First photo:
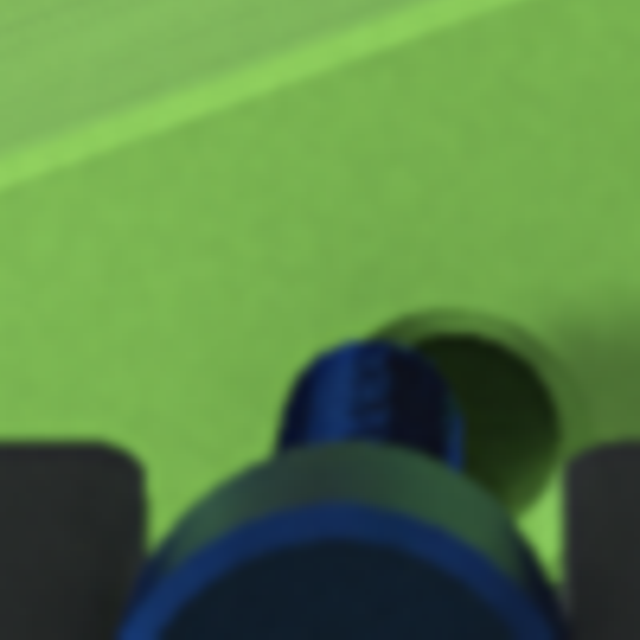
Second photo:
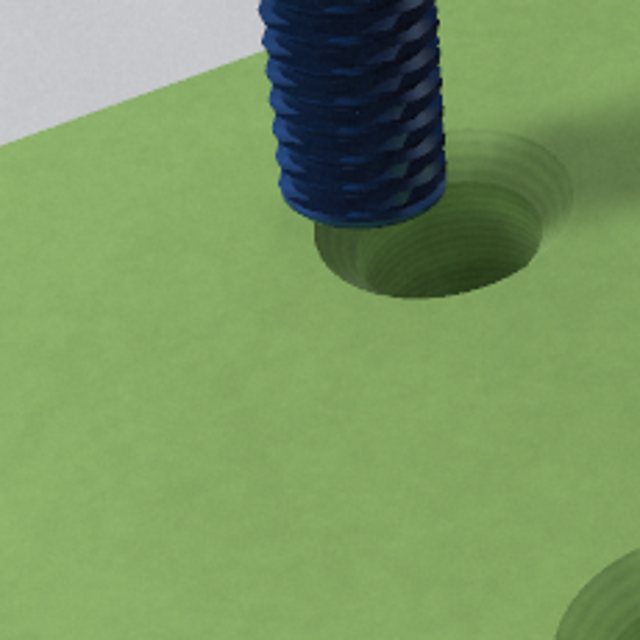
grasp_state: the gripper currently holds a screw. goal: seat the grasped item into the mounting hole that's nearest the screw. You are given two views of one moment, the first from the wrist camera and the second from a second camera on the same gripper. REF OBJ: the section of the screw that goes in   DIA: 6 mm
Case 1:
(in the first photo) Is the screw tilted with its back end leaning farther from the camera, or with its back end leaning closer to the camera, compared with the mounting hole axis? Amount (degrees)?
10° closer
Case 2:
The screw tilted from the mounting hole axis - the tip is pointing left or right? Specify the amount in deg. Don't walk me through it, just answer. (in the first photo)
4° left
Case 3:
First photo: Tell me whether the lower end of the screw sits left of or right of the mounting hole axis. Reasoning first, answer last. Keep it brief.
Tip at (370, 430), mounting hole at (455, 449)
Gap along the axis ≈ 0.7 mm
Pushed straight in, it lands at (373, 422)
Its miss has a component of 86.3 px left
Scale that way ≈ 31.25 px/mm
Offset = 86.3 / 31.25 = 2.8 mm
So: left
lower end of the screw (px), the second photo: (364, 189)
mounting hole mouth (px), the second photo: (442, 211)
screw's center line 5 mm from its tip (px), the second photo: (351, 43)
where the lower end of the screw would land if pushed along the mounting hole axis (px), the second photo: (368, 206)
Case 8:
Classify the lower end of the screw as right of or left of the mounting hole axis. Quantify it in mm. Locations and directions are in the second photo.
2.5 mm left
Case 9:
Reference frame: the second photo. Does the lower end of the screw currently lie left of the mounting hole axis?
yes
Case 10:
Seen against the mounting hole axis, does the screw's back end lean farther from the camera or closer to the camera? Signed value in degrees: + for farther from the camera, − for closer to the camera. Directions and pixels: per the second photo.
7
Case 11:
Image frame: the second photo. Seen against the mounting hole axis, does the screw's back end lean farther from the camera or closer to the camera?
farther
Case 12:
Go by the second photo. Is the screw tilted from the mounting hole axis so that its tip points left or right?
left
